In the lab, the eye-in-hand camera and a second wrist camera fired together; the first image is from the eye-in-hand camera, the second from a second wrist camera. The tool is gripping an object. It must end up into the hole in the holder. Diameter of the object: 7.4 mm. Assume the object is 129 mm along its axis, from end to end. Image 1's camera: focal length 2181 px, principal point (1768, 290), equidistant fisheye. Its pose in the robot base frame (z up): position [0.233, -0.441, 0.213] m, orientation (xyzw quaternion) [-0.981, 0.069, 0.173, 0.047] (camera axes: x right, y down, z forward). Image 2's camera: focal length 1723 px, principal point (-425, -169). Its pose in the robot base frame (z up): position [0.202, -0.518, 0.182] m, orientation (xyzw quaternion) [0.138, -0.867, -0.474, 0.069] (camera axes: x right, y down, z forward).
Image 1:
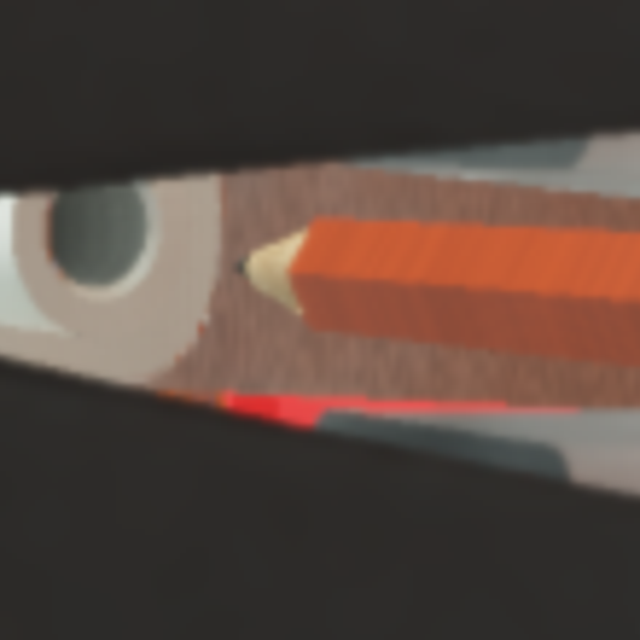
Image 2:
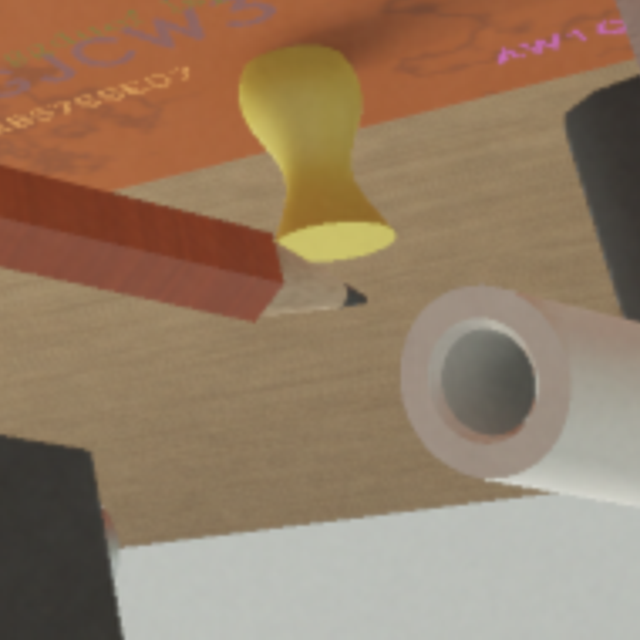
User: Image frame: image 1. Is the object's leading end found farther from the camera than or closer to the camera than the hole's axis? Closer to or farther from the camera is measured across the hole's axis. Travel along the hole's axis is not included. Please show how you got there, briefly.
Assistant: Image 1: leading end at (238, 267), hole at (102, 228)
Image 2: leading end at (363, 299), hole at (481, 380)
Let g be the gap along the axis, d the offset away from image 1's camera, and s the offset downward in image 1
s ≈ 1.8 mm
In image 1 it looks 9.3 mm out along the axis: 0.43 g + 0.9 d - 0.01 s = 9.3
In image 2 it looks -3.9 mm across the axis (down is positive): -0.91 d - 0.42 s = -3.9
Solving: g = 14.4 mm, d = 3.5 mm
Answer: farther
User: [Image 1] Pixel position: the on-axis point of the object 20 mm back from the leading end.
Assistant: (403, 280)
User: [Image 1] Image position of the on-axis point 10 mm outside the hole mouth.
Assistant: (165, 232)
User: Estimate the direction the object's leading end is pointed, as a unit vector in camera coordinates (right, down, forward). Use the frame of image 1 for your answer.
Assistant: [-0.94, -0.05, 0.35]
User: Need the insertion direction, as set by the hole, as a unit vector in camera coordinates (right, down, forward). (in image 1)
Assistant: [-0.94, -0.05, 0.35]
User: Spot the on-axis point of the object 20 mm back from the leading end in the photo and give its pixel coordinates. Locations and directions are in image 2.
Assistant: (166, 253)
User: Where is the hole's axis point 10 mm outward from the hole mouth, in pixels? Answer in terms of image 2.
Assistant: (393, 361)
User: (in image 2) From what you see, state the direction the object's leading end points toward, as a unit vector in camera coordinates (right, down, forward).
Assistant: [0.87, 0.27, 0.40]
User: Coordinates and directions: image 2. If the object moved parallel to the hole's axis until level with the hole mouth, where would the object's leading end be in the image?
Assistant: (488, 329)
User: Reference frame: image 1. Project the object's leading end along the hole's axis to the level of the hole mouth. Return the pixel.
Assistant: (143, 259)
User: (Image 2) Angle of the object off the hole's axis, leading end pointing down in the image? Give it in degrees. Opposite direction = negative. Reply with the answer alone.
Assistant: 0
